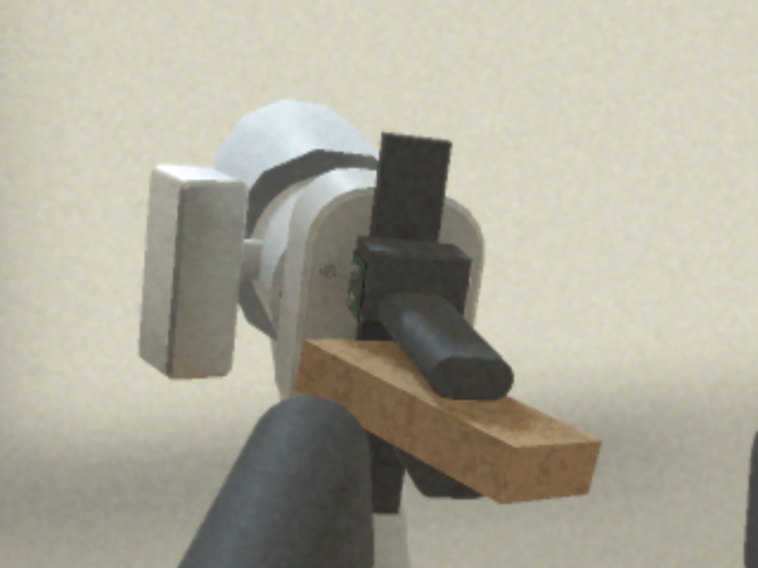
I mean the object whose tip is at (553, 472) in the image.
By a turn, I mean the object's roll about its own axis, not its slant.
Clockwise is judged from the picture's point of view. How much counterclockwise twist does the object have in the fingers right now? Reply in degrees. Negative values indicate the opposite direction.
-5
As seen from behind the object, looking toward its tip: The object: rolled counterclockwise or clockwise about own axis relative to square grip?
Counterclockwise
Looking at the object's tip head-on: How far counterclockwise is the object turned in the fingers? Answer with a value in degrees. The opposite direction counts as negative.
-5
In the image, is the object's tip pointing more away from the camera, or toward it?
Toward
